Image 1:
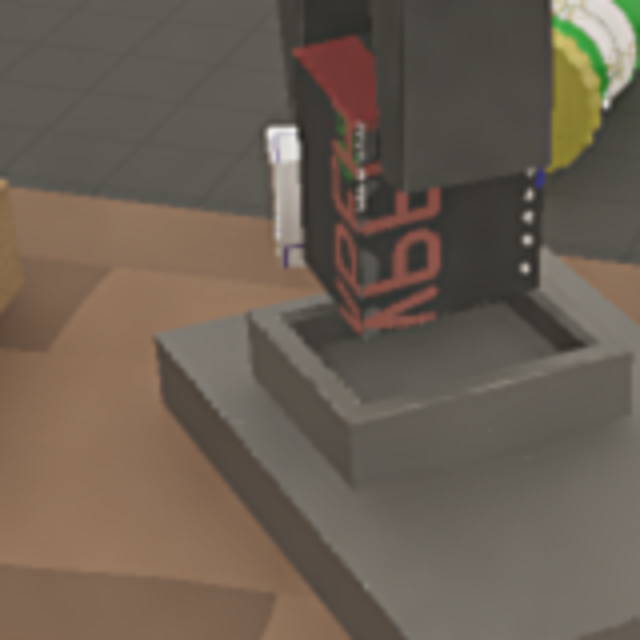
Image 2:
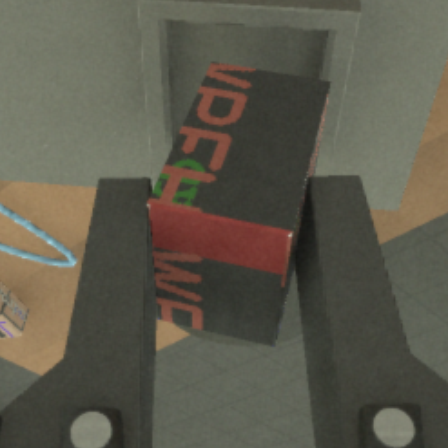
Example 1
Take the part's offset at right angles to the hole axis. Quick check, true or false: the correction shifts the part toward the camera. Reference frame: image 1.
True
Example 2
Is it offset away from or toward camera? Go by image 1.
Away
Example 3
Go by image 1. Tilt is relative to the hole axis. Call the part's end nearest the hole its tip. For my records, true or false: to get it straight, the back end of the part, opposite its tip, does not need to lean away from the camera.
False
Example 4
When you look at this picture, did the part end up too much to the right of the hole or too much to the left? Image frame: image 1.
left
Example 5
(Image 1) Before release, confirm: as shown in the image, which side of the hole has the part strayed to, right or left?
Left
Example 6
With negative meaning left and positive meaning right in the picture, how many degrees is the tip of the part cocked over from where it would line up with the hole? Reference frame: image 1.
-2°
